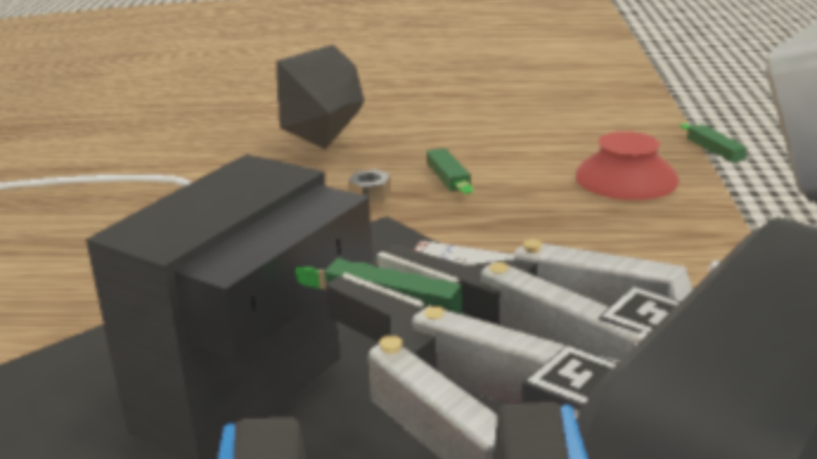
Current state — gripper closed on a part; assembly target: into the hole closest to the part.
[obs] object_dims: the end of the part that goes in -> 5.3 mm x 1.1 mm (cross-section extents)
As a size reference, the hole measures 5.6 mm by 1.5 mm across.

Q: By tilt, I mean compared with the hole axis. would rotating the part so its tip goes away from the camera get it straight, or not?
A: yes
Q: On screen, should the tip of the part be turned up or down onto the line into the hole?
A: up
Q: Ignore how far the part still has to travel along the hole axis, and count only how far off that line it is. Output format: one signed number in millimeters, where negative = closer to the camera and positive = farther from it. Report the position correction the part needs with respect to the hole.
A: 4.0
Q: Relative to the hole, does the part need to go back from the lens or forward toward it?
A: Back from the lens, 4.0 mm.
